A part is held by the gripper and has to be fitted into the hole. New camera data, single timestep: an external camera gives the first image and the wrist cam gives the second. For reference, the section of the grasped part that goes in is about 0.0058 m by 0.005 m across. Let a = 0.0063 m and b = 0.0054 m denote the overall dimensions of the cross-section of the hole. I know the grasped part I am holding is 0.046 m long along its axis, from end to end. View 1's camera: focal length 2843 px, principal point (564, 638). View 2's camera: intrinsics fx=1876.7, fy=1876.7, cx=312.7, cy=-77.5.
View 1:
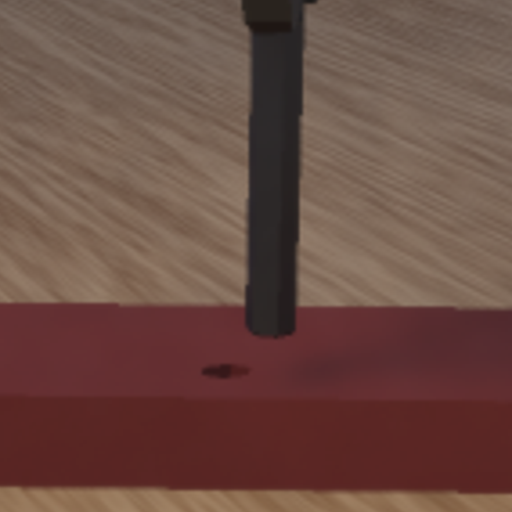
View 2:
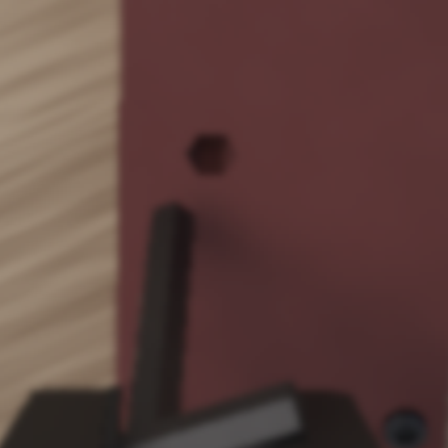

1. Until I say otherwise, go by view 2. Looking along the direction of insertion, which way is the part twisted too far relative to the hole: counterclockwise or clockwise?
counterclockwise

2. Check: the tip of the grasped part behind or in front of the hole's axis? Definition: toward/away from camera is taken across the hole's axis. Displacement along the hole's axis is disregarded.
Behind

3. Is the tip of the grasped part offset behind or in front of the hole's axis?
Behind

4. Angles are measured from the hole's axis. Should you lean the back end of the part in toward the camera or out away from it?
toward

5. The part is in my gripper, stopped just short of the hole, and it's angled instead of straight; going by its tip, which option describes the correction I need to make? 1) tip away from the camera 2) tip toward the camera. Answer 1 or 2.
1
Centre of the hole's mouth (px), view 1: (225, 371)
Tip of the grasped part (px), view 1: (270, 331)
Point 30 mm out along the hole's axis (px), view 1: (215, 106)
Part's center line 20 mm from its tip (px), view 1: (274, 154)
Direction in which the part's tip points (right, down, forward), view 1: [-0.06, 0.92, 0.38]
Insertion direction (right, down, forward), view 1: [0.00, 0.94, 0.35]
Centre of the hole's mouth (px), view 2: (211, 154)
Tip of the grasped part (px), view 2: (172, 220)
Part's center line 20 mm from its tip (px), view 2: (163, 317)
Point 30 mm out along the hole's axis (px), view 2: (210, 279)
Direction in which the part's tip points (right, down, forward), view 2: [-0.02, -0.37, 0.93]
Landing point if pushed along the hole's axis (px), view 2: (173, 198)
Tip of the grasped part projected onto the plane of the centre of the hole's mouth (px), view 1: (272, 382)
